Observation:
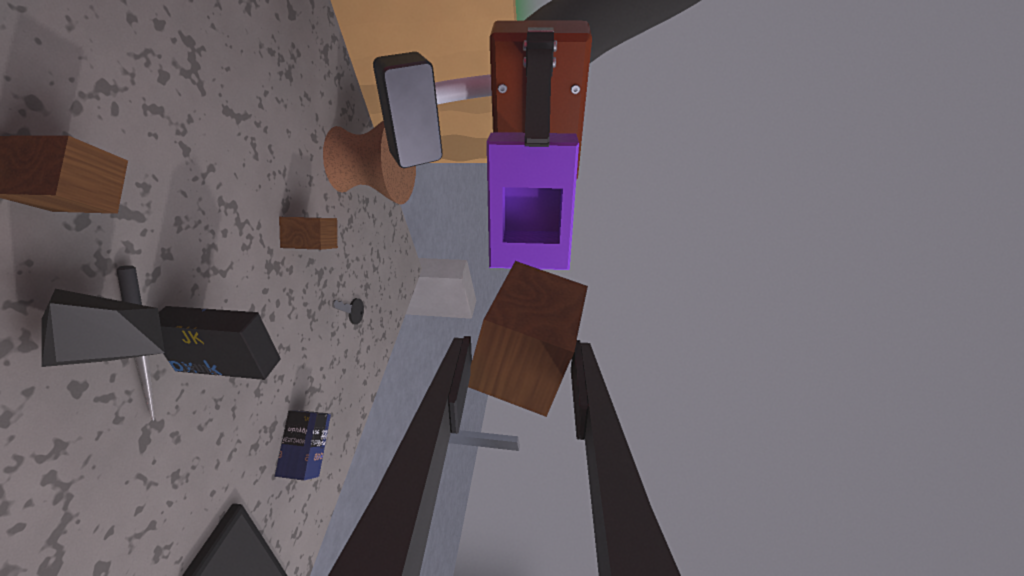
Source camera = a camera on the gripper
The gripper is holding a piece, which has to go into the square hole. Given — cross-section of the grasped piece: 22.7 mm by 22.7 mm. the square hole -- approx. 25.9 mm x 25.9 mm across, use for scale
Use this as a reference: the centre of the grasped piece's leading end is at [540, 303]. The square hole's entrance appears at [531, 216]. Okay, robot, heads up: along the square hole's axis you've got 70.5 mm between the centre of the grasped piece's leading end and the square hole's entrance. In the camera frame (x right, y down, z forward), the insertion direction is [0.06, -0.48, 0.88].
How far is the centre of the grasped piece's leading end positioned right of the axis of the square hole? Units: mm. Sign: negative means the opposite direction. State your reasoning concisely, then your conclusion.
Leading end at [540, 303], square hole at [531, 216]
Gap along the axis ≈ 70.5 mm
Pushed straight in, it lands at [540, 220]
Its miss has a component of 9.1 px right
Scale that way ≈ 2.27 px/mm
Offset = 9.1 / 2.27 = 4.0 mm
Final answer: 4.0
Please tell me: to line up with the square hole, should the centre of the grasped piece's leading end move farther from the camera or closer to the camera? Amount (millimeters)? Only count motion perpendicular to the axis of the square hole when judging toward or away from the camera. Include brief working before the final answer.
Leading end at [540, 303], square hole at [531, 216]
Gap along the axis ≈ 70.5 mm
Pushed straight in, it lands at [540, 220]
Its miss has a component of 3.5 px farther from the camera
Scale that way ≈ 2.14 px/mm
Offset = 3.5 / 2.14 = 1.6 mm
Final answer: Closer, 1.6 mm
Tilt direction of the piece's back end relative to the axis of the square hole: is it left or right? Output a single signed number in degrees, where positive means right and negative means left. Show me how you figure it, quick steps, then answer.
Leading end at [540, 303]
30 mm back along its center line: [518, 364]
If it were straight, that would be at [540, 366]
The difference has a component of 22.2 px left
At about 3.98 px/mm, that's 22.2 / 3.98 = 5.6 mm
Its back end leans asin(5.6 / 30) = 11° that way, so its leading end points right
Final answer: -11
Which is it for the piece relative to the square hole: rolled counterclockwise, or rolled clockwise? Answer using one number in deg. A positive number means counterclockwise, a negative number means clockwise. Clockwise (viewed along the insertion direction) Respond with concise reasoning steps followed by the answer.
Across its leading end, its midline runs from [506, 291] to [575, 316]
Matched to the square hole, that would run from [505, 298] to [577, 308]
So it's rolled about 14° clockwise
Final answer: -14
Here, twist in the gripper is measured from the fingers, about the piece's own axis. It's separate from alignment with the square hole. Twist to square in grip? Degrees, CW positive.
-14°
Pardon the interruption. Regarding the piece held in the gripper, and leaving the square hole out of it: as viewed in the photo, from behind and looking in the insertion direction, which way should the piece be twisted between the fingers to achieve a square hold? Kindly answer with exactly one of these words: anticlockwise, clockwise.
anticlockwise
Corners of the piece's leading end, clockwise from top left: [515, 260], [588, 285], [564, 343], [497, 319]
